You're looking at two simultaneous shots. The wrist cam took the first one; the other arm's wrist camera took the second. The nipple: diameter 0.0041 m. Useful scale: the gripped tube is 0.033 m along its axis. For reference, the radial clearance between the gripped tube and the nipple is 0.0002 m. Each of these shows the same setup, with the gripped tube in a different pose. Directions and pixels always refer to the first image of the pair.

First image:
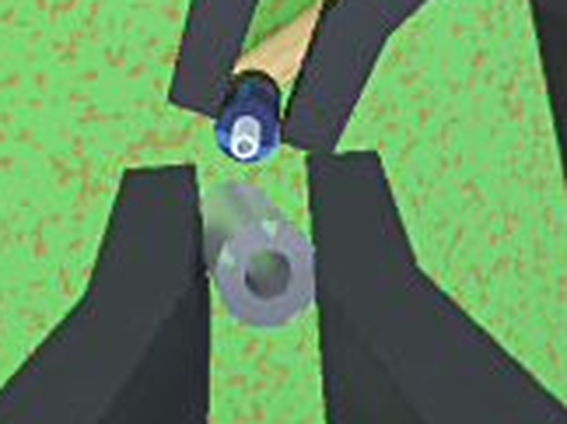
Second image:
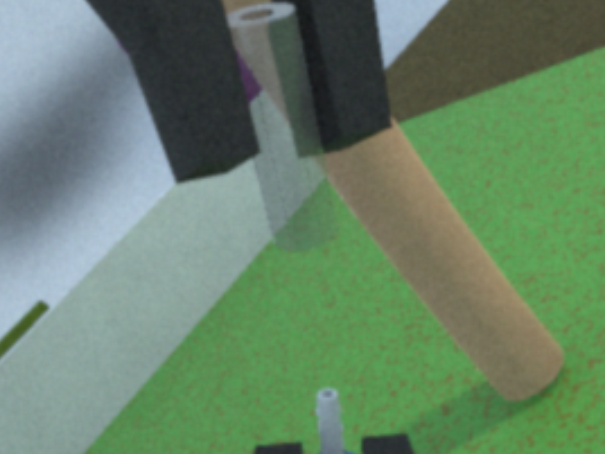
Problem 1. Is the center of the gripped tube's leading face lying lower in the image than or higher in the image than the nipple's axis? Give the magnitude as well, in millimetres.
4.2 mm lower
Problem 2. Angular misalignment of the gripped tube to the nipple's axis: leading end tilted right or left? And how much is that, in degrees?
8° left
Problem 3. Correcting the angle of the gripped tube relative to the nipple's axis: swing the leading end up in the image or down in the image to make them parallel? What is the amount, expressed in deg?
5° up
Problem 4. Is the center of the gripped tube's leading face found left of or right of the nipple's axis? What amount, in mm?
0.4 mm left
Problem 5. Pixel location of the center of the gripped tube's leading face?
(234, 221)

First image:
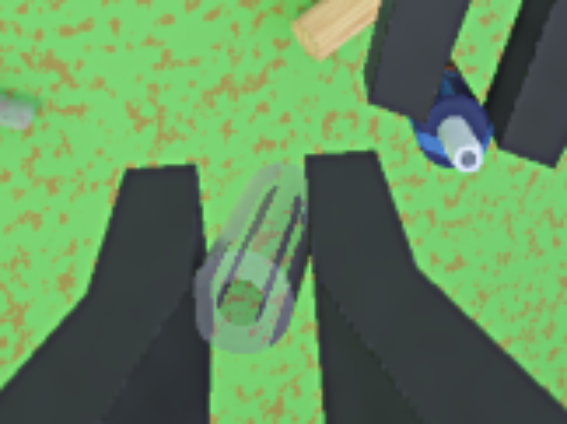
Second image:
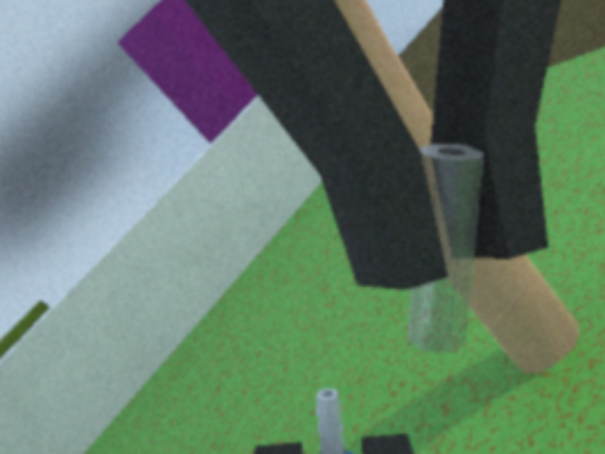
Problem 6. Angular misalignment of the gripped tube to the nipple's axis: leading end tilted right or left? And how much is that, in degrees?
6° right
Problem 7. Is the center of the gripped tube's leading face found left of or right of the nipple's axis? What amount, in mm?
22.2 mm left
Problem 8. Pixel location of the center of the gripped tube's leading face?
(283, 203)
